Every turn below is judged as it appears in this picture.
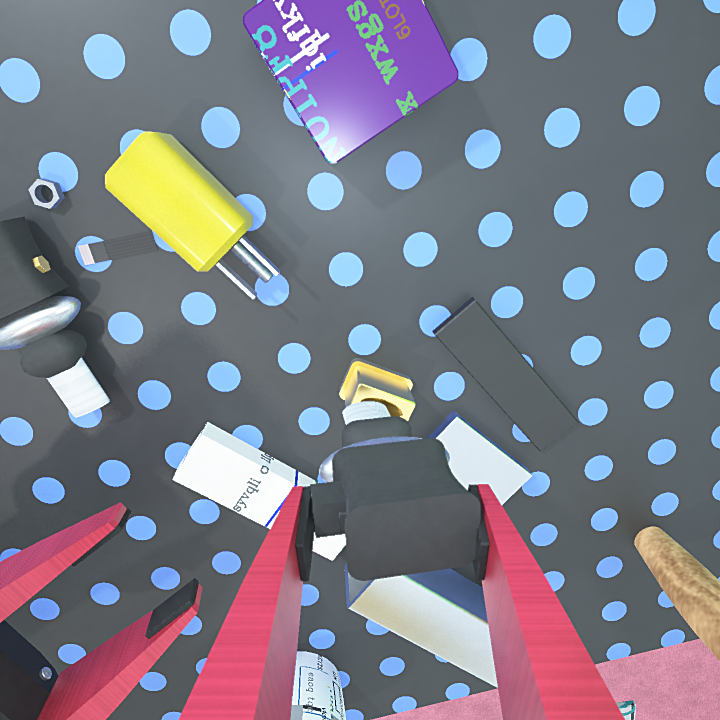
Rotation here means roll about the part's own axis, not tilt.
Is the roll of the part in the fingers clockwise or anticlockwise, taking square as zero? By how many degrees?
1° anticlockwise
